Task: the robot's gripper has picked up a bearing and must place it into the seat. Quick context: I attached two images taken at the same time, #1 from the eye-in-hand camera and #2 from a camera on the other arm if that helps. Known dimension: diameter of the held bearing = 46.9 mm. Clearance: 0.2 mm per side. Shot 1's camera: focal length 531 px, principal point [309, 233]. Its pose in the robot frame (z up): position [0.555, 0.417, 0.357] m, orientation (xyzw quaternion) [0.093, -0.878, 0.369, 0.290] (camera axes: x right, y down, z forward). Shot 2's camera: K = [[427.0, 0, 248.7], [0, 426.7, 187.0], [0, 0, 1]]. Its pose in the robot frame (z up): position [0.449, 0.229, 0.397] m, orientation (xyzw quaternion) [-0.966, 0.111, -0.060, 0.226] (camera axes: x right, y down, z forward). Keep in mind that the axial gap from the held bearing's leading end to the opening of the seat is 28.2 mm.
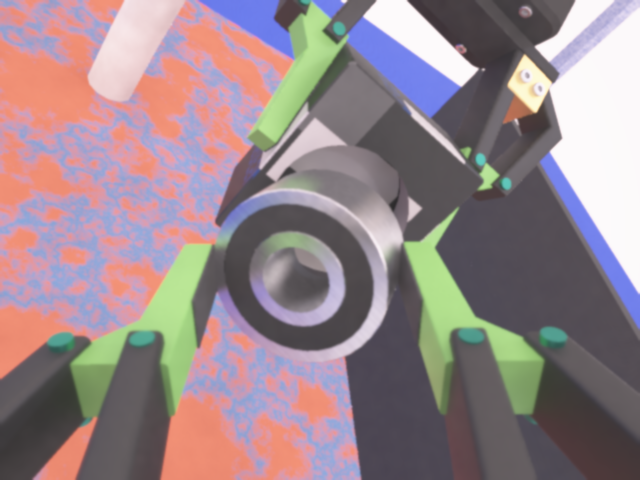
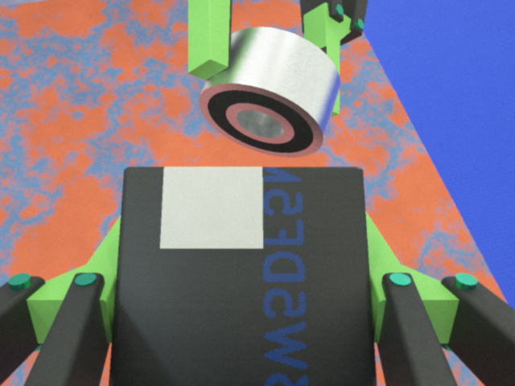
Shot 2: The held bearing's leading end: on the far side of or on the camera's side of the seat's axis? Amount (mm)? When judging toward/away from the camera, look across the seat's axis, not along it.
Far side, 2.8 mm

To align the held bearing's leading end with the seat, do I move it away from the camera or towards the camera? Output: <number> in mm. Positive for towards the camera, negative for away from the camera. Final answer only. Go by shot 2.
2.8

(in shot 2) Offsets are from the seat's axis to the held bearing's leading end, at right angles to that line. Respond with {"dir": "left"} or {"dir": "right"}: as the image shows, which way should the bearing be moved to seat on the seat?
{"dir": "left"}

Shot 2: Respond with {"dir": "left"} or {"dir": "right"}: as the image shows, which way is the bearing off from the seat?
{"dir": "right"}

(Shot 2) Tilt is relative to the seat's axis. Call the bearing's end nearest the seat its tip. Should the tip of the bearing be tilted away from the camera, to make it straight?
Yes

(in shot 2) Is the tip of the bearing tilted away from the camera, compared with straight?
No

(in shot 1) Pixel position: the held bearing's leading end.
[323, 248]

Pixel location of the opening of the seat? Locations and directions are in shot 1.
[339, 212]

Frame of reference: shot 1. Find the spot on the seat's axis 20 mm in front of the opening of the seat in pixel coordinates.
[342, 240]

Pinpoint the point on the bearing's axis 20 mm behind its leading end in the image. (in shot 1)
[300, 275]

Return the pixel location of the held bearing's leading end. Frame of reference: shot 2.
[259, 124]

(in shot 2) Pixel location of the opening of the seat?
[244, 199]

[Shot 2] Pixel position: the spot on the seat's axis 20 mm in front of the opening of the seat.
[244, 143]

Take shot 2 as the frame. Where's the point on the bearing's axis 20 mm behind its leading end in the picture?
[276, 79]

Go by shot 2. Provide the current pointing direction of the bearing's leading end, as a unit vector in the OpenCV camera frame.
[-0.32, 0.89, -0.33]

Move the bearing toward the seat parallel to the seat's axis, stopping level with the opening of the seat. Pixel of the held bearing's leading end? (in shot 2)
[260, 201]

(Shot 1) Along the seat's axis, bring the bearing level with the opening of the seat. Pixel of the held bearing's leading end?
[321, 208]

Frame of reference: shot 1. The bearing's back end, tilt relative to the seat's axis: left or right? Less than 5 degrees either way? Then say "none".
Left

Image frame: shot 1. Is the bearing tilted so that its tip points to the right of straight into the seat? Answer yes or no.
yes

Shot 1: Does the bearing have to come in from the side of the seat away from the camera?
No

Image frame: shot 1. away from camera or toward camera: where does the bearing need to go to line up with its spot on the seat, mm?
away from camera, 2.0 mm

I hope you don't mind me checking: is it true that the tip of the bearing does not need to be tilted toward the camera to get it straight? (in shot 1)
No

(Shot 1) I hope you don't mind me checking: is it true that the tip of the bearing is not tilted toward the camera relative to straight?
Yes
